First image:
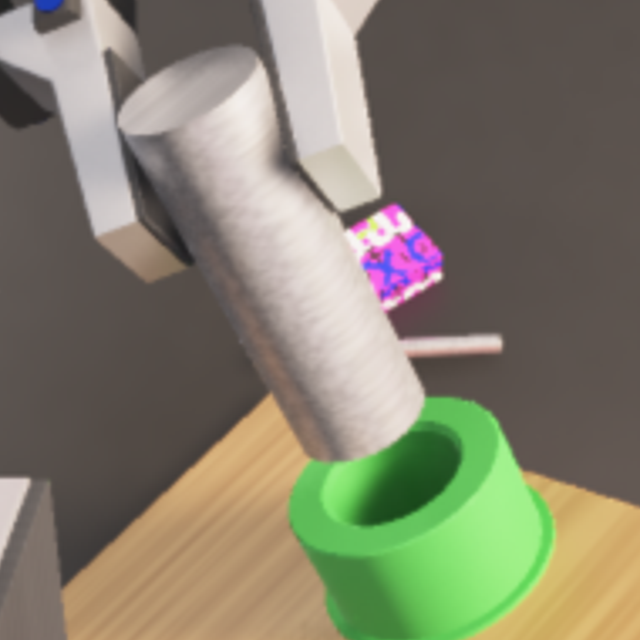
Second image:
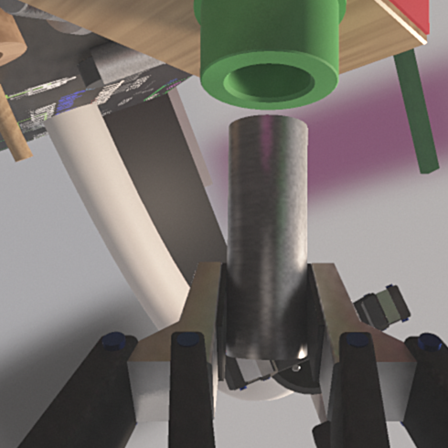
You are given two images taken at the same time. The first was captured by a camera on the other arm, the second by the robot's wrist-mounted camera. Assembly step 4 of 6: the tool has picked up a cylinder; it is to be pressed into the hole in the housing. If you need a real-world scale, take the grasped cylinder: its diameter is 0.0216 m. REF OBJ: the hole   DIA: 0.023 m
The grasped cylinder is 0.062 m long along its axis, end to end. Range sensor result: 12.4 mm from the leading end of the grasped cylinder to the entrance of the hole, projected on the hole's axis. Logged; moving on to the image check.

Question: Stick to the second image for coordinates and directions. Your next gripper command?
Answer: It's lined up and straight, so guide it straight in.
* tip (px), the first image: (361, 416)
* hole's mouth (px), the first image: (392, 472)
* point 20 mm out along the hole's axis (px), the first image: (344, 380)
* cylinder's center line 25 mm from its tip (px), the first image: (296, 294)
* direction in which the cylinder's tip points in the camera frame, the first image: [0.37, 0.71, 0.60]
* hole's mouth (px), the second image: (269, 84)
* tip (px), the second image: (267, 128)
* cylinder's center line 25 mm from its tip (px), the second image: (267, 219)
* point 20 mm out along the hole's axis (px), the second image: (268, 156)
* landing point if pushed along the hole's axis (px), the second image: (268, 84)
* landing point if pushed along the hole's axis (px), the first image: (390, 472)
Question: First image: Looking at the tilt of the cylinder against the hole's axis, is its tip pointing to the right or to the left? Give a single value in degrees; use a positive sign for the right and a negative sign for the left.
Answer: 0.2
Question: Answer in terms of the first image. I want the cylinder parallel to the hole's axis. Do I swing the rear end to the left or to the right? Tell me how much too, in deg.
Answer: 0.2° right
